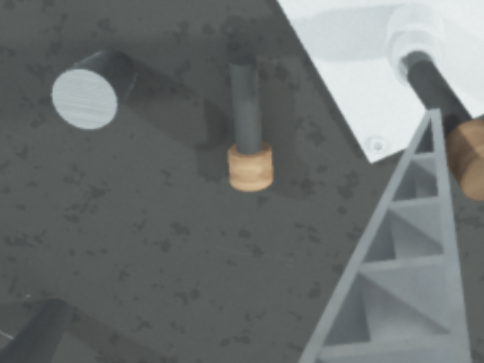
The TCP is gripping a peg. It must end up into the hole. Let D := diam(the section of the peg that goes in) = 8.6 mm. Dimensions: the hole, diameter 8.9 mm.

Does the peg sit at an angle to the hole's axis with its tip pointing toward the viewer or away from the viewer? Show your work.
Tip at [421, 74]
30 mm back along its center line: [467, 140]
If it were straight, that would be at [425, 120]
The difference has a component of 27.3 px away from the viewer
At about 3.91 px/mm, that's 27.3 / 3.91 = 7.0 mm
Its rear end leans asin(7.0 / 30) = 13° that way, so its tip points toward the viewer
=> Toward
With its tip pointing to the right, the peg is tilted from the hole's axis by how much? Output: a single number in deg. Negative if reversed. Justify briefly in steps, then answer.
Tip at [421, 74]
30 mm back along its center line: [467, 140]
If it were straight, that would be at [425, 120]
The difference has a component of 41.0 px to the right
At about 4.34 px/mm, that's 41.0 / 4.34 = 9.4 mm
Its rear end leans asin(9.4 / 30) = 18° that way, so its tip points to the left
=> -18
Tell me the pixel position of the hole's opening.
[417, 67]
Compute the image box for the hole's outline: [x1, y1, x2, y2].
[400, 51, 433, 82]
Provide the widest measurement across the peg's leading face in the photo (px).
33 px
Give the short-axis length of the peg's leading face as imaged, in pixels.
25 px
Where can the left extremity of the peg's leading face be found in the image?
[406, 78]
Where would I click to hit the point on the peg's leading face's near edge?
[422, 60]
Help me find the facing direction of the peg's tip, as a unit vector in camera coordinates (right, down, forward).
[-0.31, -0.56, 0.77]
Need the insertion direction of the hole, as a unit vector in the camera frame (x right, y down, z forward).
[0.03, -0.40, 0.92]
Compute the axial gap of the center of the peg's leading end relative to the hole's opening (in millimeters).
4.4 mm
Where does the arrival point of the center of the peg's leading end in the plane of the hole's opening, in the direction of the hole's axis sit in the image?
[421, 68]
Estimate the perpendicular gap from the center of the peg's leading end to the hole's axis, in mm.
1.1 mm
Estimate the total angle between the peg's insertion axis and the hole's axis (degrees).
23 degrees
